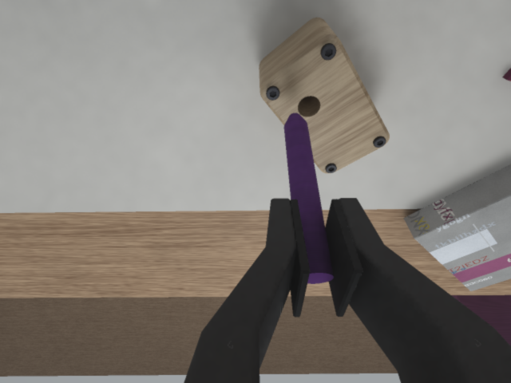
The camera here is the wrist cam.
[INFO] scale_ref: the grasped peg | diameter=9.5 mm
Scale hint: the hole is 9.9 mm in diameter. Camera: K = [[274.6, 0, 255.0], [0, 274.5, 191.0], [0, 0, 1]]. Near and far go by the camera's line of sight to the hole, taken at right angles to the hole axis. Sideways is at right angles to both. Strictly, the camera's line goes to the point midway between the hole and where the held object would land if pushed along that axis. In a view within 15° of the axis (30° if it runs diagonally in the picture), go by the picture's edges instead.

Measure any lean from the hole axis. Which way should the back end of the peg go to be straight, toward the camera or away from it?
Toward the camera, by 10.4°.

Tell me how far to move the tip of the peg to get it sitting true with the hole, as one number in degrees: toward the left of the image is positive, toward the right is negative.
3.9°

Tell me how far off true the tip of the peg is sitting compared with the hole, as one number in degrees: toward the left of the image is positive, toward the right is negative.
-3.9°

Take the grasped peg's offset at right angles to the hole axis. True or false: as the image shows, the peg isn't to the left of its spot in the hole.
False

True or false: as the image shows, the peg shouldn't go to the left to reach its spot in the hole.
True

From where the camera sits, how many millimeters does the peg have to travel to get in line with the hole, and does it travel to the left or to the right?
7.0 mm, to the right
